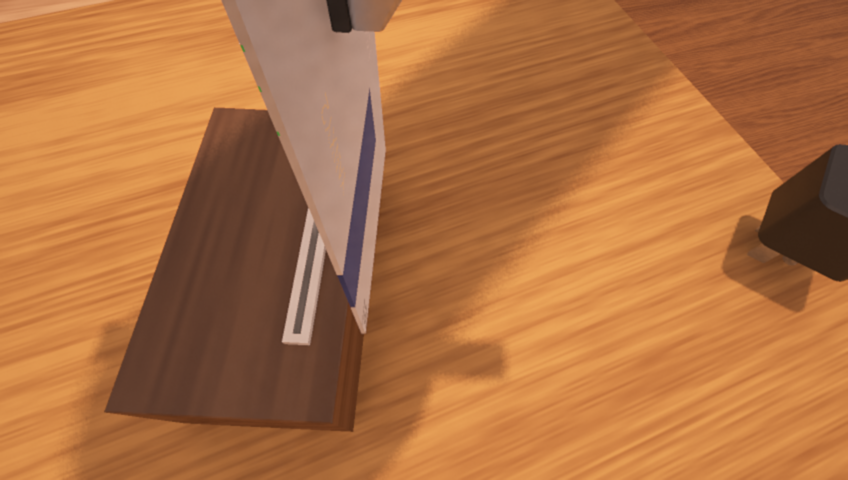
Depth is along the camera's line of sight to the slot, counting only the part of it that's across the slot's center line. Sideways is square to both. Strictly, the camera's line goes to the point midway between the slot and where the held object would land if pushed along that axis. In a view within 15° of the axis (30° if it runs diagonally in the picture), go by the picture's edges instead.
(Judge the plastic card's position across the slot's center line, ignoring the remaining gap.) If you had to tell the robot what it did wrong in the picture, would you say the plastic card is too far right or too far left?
I'd say it's too far right.

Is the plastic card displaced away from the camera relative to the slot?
No
